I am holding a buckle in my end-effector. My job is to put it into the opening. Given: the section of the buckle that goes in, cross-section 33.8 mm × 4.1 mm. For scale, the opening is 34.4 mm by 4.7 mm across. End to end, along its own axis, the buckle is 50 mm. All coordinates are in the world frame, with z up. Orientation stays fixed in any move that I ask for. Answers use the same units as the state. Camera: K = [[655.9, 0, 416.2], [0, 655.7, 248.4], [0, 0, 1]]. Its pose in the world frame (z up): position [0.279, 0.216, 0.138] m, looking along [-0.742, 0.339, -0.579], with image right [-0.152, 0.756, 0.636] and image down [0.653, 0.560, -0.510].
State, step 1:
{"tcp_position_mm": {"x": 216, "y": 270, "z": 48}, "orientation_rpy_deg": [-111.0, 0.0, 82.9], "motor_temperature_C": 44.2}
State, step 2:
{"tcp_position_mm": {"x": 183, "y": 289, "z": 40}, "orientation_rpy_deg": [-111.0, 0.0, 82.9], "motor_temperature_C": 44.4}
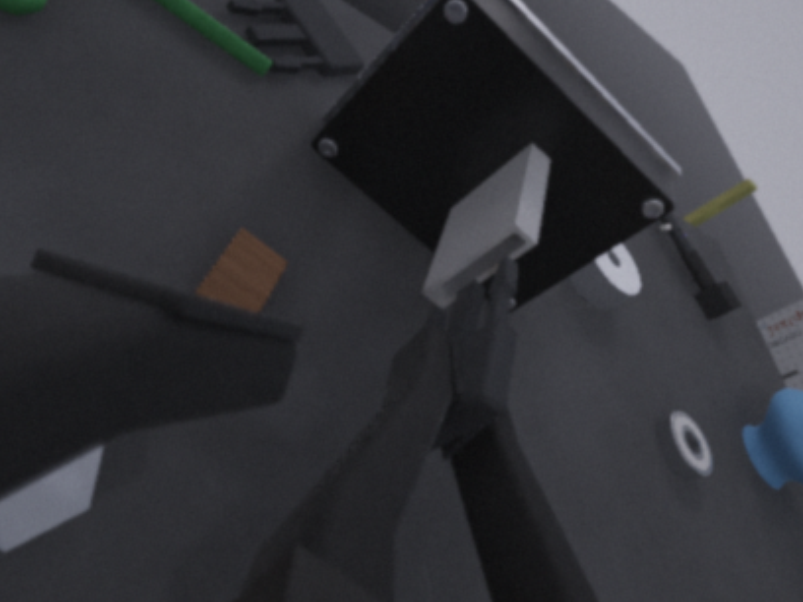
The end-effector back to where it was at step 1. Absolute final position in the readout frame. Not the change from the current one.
{"x": 216, "y": 270, "z": 48}
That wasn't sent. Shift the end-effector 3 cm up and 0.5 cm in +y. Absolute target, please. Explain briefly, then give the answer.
Now at {"x": 183, "y": 289, "z": 40}
Move by {"x": 0, "y": 5, "z": 30}
x: 183 + 0 = 183
y: 289 + 5 = 294
z: 40 + 30 = 70
=> {"x": 183, "y": 294, "z": 70}
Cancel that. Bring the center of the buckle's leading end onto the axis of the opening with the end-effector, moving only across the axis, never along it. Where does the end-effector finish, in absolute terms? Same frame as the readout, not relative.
{"x": 183, "y": 289, "z": 40}
